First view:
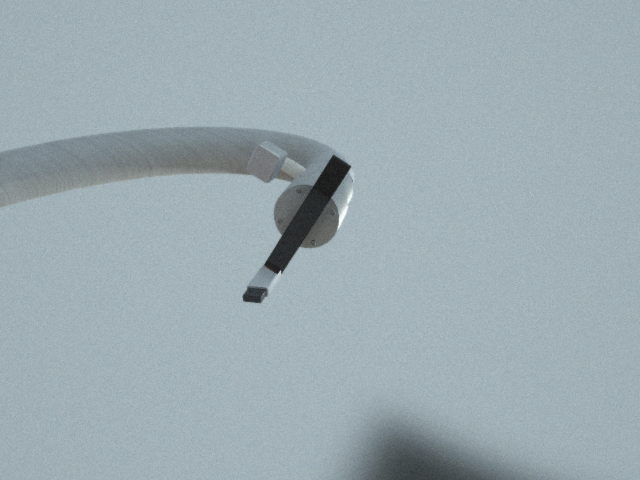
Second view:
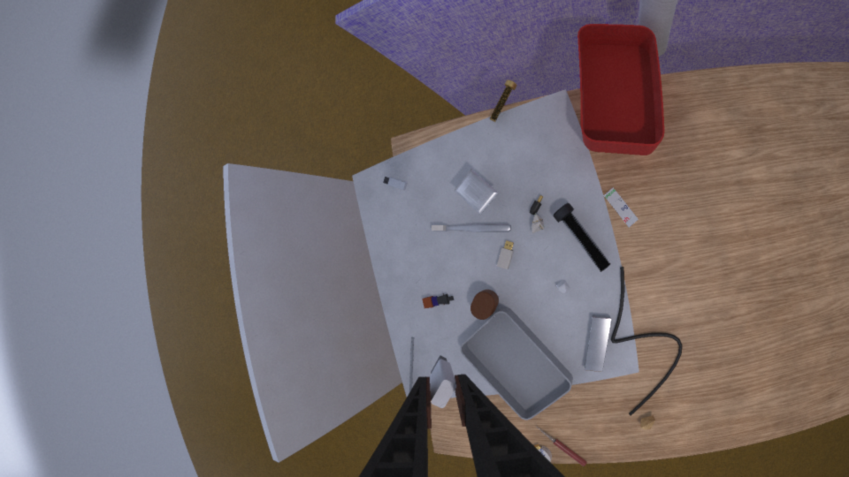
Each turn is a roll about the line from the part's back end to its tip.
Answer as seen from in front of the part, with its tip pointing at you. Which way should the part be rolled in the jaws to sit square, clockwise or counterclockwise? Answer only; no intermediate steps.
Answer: clockwise
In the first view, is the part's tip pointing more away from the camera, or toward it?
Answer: toward
